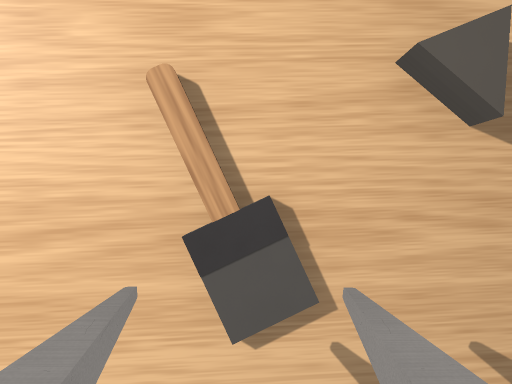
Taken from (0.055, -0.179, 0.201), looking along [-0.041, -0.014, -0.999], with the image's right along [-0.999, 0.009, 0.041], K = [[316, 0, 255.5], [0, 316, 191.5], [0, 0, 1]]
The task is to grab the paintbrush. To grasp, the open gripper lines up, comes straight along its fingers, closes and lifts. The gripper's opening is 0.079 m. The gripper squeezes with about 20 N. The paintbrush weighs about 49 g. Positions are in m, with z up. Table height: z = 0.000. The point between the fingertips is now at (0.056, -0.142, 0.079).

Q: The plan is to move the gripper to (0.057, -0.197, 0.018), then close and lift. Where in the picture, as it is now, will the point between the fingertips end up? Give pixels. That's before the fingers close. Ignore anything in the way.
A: (239, 164)

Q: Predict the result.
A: The fingers miss it, and close on air.

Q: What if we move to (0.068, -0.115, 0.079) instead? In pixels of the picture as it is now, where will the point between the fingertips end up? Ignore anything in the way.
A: (210, 362)

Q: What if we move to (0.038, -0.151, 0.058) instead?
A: (282, 256)

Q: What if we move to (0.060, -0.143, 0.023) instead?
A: (234, 258)

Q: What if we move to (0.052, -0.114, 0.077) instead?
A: (253, 362)

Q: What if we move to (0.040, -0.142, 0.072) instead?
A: (280, 285)

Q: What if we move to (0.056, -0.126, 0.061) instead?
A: (241, 316)

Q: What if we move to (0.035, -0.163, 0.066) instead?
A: (290, 232)
